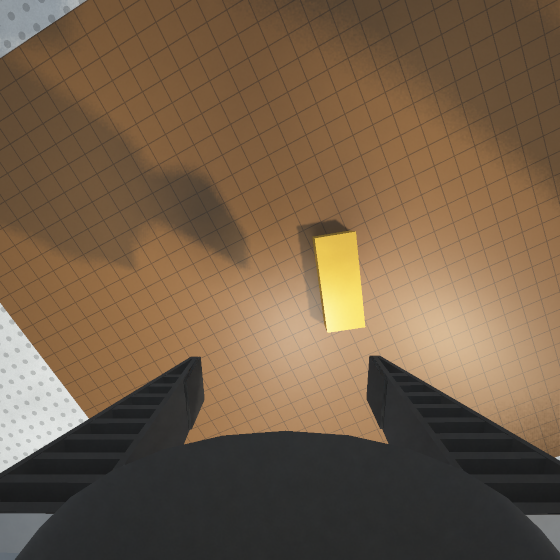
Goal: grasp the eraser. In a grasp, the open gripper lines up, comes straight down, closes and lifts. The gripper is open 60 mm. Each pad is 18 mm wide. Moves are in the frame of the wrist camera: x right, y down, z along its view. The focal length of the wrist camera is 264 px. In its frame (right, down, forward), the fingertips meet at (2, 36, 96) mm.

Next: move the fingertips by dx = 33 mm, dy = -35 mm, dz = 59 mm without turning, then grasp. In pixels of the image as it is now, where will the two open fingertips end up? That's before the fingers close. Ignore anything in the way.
(288, 282) and (390, 281)

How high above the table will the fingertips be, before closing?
5 mm

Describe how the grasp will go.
It's held firmly, and lifts cleanly.
